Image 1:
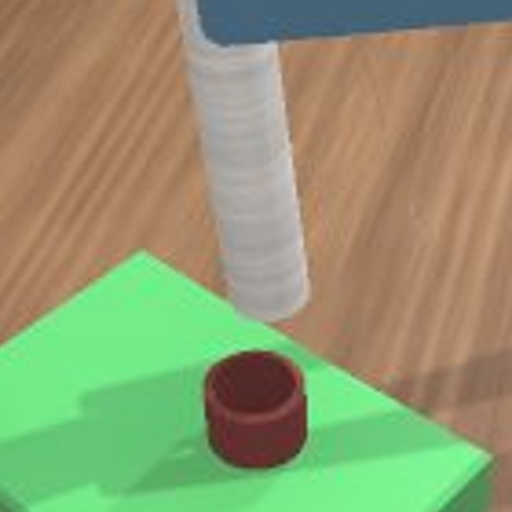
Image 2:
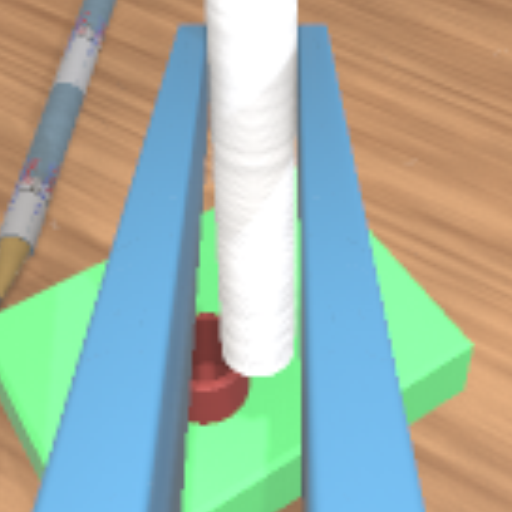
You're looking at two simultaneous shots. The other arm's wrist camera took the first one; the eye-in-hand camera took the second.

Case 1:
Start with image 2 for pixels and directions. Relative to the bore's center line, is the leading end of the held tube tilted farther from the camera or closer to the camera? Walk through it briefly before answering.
Leading end at [258, 346]
50 mm back along its center line: [254, 133]
If it were straight, that would be at [259, 151]
The difference has a component of 18.8 px farther from the camera
At about 4.86 px/mm, that's 18.8 / 4.86 = 3.9 mm
Its rear end leans asin(3.9 / 50) = 4° that way, so its leading end points closer to the camera
Answer: Closer

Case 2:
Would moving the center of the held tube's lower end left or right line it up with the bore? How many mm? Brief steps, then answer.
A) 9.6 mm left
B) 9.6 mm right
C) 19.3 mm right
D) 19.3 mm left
Leading end at [258, 346], bore at [205, 349]
Gap along the axis ≈ 9.7 mm
Pushed straight in, it lands at [257, 376]
Its miss has a component of 52.1 px right
Scale that way ≈ 5.42 px/mm
Offset = 52.1 / 5.42 = 9.6 mm
Answer: A

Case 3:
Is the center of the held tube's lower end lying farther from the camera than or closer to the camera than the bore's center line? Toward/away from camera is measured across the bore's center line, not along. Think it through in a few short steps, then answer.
Image 2: leading end at [258, 346], bore at [205, 349]
Image 1: leading end at [269, 293], bore at [253, 384]
Let g be the gap along the axis, d the offset away from image 2's camera, and s the offset to the right in image 2
s ≈ 9.6 mm
In image 2 it looks 0.0 mm out along the axis: 0.55 g + 0.83 d - 0.03 s = 0.0
In image 1 it looks 14.5 mm out along the axis: 0.7 g - 0.17 d + 0.7 s = 14.5
Solving: g = 9.6 mm, d = -6.0 mm
Answer: Closer
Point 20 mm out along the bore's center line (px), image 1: [247, 292]
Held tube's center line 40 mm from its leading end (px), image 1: [238, 96]
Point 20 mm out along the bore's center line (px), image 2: [202, 283]
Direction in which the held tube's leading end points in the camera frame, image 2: [0.00, 0.83, 0.56]
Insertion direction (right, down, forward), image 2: [-0.02, 0.79, 0.62]
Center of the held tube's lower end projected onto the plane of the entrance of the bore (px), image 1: [272, 336]

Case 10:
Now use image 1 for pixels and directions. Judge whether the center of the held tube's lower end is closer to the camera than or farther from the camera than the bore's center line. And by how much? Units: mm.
Farther, 10.8 mm
